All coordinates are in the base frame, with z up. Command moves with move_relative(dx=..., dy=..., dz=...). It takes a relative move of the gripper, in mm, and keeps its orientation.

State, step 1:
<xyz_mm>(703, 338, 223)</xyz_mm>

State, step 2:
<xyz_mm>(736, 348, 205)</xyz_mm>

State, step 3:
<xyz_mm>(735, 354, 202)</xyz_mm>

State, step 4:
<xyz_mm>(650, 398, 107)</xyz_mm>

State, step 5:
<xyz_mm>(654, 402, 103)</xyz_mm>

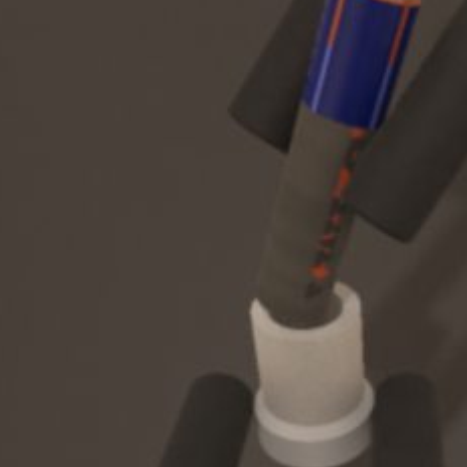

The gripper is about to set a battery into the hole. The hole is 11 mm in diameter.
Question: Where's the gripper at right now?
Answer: (654, 402, 103)

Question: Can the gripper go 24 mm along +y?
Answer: move_relative(dx=0, dy=24, dz=0)

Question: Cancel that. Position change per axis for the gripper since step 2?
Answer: (-82, 54, -102)
